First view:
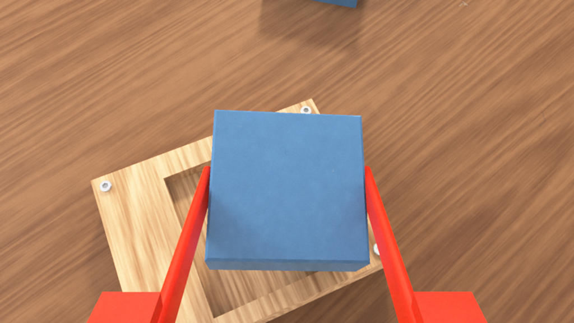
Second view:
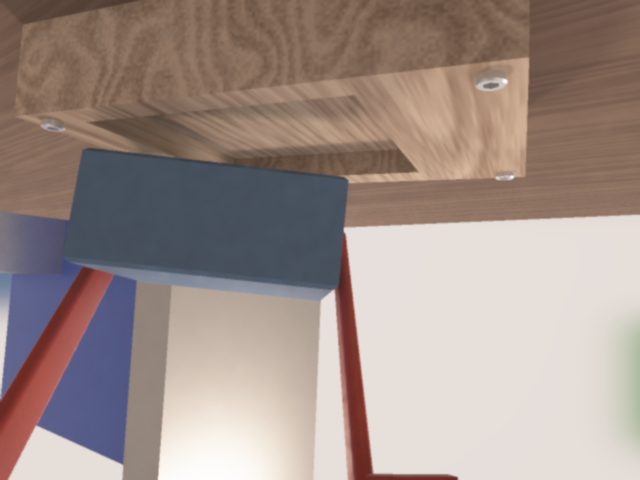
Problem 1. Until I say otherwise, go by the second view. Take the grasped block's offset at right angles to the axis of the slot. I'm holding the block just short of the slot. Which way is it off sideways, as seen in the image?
Left.
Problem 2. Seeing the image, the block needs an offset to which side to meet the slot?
The right
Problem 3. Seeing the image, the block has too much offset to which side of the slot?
The left
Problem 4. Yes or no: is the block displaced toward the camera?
No
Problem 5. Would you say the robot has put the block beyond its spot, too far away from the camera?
Yes
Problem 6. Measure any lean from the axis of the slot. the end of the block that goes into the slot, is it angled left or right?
right
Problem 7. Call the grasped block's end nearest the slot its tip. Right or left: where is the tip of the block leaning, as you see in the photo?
right
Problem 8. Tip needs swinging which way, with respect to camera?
Toward the camera.
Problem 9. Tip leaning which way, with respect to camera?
Away from the camera.
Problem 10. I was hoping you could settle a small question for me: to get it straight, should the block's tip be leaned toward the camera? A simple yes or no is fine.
Yes
